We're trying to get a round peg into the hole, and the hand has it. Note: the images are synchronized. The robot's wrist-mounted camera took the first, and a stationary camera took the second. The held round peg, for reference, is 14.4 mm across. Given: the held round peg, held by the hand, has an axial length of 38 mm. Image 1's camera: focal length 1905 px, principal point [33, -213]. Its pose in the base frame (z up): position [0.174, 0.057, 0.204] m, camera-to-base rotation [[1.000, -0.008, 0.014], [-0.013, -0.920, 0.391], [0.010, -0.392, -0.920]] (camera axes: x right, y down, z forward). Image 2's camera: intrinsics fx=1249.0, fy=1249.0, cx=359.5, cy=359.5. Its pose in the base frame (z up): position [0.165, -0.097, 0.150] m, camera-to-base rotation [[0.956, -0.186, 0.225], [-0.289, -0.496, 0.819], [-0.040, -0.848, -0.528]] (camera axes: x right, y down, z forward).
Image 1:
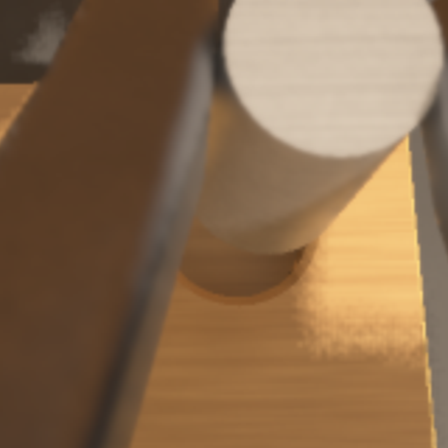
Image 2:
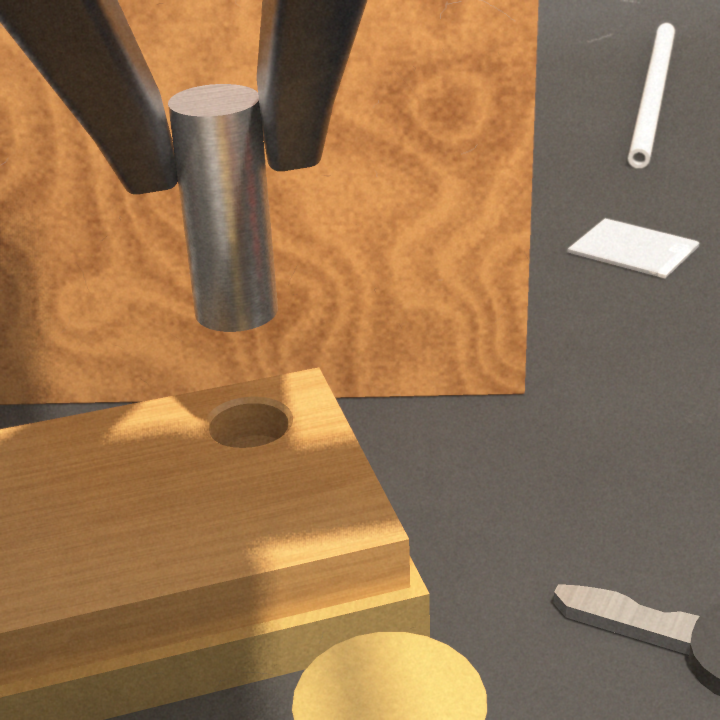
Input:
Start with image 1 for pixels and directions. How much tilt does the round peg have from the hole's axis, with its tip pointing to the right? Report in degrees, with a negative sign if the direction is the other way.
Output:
0
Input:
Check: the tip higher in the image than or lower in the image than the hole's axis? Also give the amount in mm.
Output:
0.0 mm
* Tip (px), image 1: [264, 167]
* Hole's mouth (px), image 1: [234, 218]
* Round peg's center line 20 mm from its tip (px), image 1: [296, 112]
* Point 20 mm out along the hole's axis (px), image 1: [259, 175]
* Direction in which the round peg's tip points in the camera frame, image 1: [-0.01, 0.39, 0.92]
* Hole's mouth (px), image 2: [248, 421]
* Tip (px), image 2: [236, 310]
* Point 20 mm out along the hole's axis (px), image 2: [238, 327]
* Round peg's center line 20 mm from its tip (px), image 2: [225, 205]
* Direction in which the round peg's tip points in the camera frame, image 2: [0.04, 0.85, 0.53]
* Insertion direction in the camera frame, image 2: [0.04, 0.85, 0.53]
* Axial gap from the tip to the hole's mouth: 23.3 mm
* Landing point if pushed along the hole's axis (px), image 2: [248, 421]
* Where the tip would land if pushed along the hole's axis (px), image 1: [234, 218]
